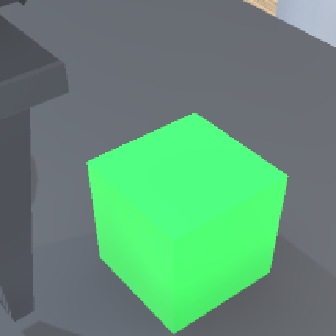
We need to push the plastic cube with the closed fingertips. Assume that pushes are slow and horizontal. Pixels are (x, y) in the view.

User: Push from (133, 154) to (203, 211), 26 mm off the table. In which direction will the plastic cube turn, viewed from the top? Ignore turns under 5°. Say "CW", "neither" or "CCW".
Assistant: CW

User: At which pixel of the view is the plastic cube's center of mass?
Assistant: (184, 220)

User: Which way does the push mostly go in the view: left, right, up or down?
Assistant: right
